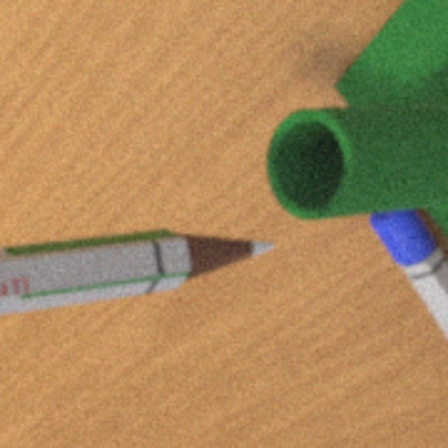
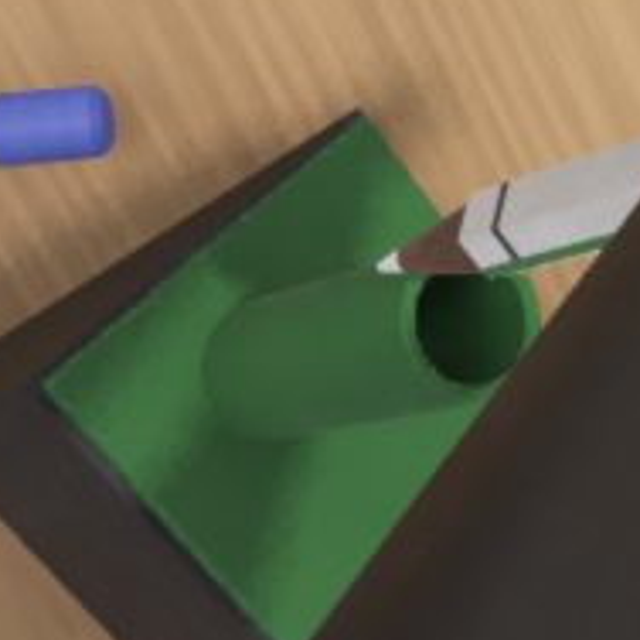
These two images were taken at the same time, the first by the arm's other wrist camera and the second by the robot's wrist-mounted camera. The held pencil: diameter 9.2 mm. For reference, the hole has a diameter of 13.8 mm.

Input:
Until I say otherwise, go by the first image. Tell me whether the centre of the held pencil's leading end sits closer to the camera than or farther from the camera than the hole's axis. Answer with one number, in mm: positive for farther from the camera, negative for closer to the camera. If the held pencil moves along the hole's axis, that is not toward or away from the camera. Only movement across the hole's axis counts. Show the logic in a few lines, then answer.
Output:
The first image: leading end at [271, 245], hole at [305, 165]
The second image: leading end at [381, 266], hole at [475, 319]
Let g be the gap along the axis, d the offset away from the first image's camera, and s the offset downward in the first image
s ≈ 12.0 mm
In the first image it looks 5.8 mm out along the axis: 0.69 g + 0.72 d - 0.04 s = 5.8
In the second image it looks -7.3 mm across the axis (down is positive): -1.0 d - 0.1 s = -7.3
Solving: g = 2.7 mm, d = 6.1 mm
Answer: 6.1

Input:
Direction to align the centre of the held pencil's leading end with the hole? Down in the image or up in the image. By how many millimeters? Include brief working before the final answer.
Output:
Leading end at [271, 245], hole at [305, 165]
Gap along the axis ≈ 2.7 mm
Pushed straight in, it lands at [284, 244]
Its miss has a component of 76.2 px down in the image
Scale that way ≈ 6.35 px/mm
Offset = 76.2 / 6.35 = 12.0 mm
Answer: 12.0 mm up

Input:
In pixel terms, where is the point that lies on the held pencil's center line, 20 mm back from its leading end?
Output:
[171, 258]

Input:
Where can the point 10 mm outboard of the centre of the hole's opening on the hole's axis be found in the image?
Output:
[256, 169]

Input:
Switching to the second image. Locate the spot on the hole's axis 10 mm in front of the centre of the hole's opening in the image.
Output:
[532, 305]

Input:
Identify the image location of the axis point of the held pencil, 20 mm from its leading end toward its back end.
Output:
[499, 232]

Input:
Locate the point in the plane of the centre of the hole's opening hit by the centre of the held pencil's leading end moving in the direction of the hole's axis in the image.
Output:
[366, 271]

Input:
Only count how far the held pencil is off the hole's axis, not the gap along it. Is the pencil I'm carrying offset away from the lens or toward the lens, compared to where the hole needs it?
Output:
It's offset toward the lens.
